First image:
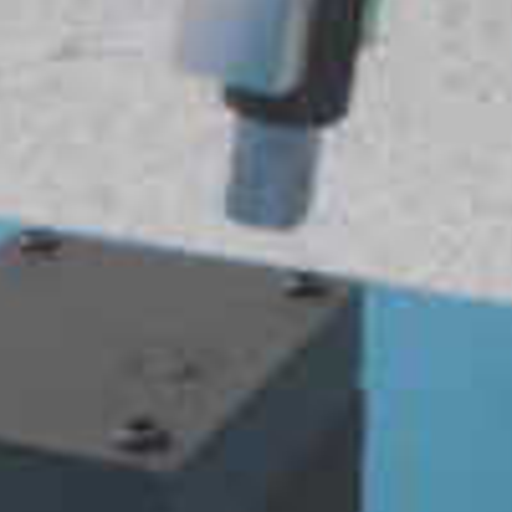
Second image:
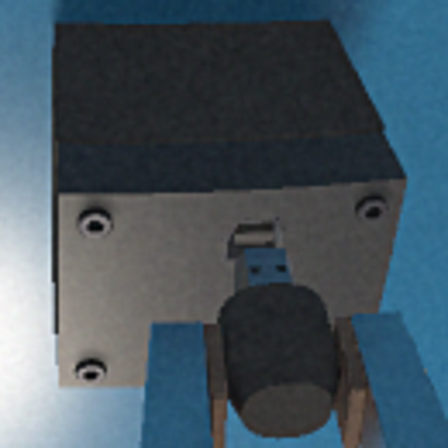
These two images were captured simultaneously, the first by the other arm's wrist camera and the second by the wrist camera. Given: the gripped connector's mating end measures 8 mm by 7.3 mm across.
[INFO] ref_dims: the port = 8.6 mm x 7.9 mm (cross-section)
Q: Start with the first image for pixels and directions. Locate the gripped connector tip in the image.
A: (267, 219)
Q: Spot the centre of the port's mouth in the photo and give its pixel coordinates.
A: (172, 362)
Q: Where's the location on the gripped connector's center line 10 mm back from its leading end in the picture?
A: (281, 128)
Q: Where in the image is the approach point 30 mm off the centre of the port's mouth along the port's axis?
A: (167, 100)
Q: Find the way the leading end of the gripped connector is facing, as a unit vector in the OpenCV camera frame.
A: [-0.12, 0.89, 0.44]
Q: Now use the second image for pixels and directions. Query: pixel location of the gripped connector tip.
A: (263, 266)
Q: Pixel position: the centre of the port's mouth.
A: (254, 241)
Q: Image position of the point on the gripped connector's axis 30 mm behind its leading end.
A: (286, 404)
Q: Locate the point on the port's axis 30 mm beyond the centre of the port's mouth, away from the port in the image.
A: (292, 372)
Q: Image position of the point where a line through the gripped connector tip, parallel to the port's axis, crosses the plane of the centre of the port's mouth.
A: (242, 195)
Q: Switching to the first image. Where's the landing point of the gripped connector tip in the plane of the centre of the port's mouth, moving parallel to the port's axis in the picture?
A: (266, 368)
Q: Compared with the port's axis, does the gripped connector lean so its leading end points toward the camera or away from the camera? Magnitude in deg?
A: toward, 2 deg
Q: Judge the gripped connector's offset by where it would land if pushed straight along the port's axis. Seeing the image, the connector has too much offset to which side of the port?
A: The right
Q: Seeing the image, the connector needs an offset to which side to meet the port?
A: The left
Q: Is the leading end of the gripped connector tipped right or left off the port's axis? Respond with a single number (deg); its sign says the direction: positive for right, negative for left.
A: -8
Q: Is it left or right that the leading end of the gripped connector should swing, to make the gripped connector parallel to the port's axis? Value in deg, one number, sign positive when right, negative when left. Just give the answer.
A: 8
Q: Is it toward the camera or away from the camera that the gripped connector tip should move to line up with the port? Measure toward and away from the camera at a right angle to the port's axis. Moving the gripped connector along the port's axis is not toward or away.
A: away
